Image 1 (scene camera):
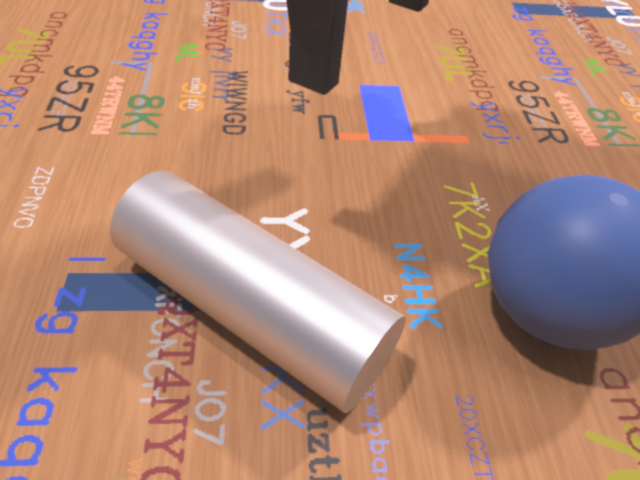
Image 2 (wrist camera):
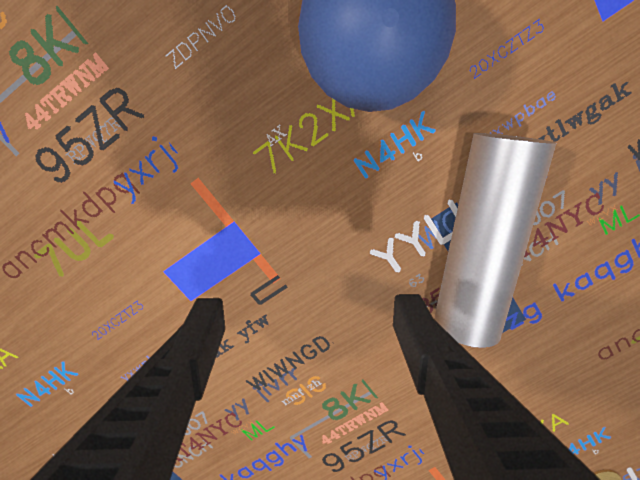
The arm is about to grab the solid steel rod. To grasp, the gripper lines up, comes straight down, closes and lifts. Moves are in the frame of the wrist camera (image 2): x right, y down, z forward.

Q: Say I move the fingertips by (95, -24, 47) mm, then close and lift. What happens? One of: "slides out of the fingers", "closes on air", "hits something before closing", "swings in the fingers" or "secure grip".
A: secure grip
